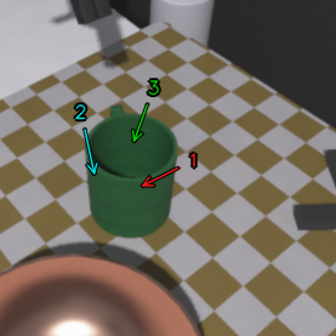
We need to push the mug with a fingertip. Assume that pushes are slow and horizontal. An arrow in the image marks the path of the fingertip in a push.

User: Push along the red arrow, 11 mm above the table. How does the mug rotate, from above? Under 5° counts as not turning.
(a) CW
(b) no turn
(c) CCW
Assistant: b
